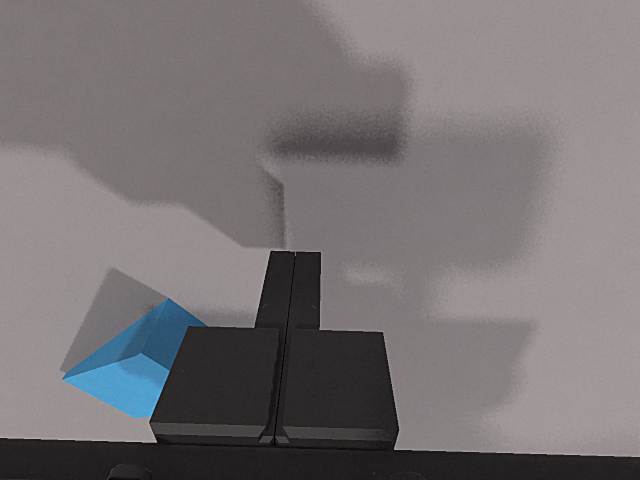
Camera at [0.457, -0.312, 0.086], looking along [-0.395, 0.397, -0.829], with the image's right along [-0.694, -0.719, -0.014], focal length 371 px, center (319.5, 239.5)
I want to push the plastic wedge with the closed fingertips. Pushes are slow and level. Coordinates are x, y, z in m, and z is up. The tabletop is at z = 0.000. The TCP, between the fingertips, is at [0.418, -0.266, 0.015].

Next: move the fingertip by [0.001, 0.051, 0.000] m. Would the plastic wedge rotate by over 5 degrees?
No.

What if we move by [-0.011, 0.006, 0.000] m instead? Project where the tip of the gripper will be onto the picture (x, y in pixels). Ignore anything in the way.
[310, 317]

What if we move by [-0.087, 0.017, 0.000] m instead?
[437, 442]
